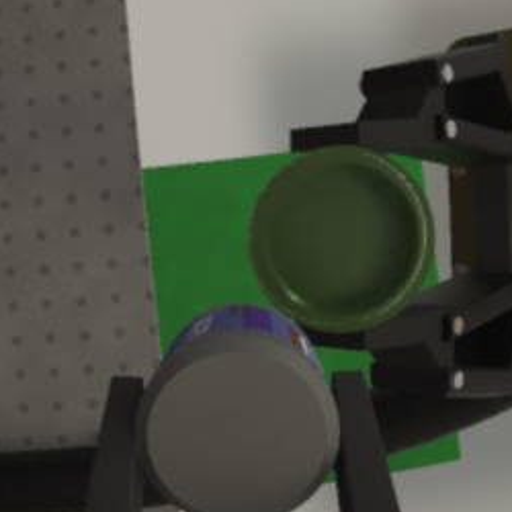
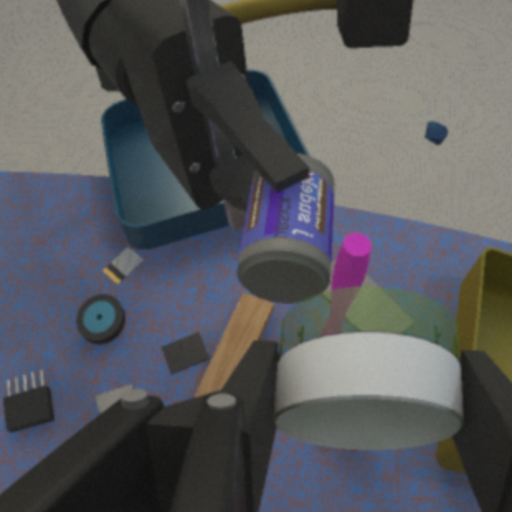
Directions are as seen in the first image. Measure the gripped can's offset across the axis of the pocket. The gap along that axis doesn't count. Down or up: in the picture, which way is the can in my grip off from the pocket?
down
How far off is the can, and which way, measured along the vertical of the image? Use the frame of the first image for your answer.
25.2 mm toward the bottom
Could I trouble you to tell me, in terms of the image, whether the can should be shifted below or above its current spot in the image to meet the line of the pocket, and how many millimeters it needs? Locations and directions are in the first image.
Above, 25.2 mm
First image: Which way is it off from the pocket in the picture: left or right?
Left
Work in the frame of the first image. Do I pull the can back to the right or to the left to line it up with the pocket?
right
